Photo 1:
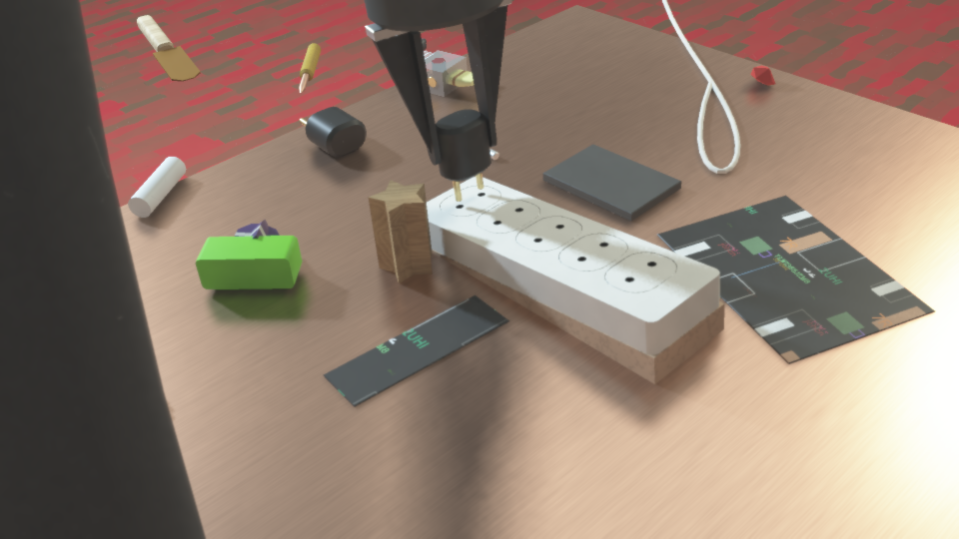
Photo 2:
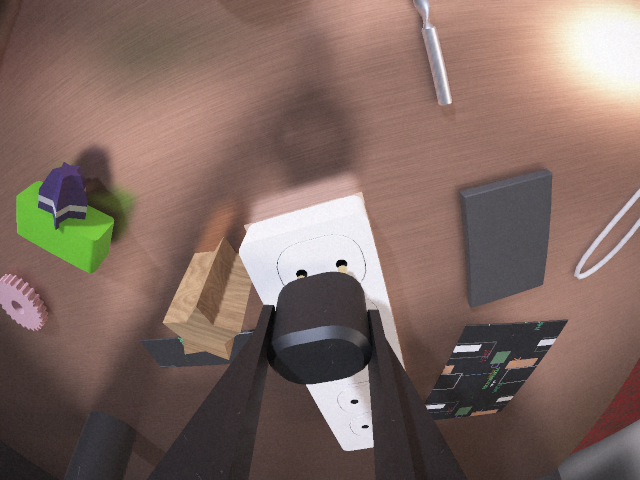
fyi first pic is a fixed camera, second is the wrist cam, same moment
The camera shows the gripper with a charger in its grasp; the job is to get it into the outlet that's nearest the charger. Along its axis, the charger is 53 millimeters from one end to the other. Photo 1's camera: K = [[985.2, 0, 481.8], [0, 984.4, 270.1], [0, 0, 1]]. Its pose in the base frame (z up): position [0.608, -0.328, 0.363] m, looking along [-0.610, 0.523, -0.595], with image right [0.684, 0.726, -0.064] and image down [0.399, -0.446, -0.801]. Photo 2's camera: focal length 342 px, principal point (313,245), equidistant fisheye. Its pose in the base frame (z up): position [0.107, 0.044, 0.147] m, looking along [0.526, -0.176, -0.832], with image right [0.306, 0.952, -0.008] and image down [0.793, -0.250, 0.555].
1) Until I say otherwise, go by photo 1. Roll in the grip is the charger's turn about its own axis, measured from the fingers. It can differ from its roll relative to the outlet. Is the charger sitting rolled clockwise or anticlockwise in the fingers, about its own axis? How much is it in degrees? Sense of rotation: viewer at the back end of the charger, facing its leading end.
anticlockwise, 19°
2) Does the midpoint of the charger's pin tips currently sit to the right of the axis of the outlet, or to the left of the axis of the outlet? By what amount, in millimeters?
right, 0.2 mm
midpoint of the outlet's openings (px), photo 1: (470,200)
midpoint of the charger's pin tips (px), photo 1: (470,194)
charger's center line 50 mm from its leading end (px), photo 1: (459,123)
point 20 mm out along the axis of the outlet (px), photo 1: (466,172)
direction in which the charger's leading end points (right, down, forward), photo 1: [0.13, 0.83, 0.54]
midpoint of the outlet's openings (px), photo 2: (321,269)
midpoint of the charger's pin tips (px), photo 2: (322,274)
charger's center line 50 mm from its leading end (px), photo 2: (319,357)
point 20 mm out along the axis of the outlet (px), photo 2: (320,295)
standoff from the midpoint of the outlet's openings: 4.3 mm
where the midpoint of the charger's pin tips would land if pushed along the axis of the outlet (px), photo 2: (322,268)
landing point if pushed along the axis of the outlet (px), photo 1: (470,200)
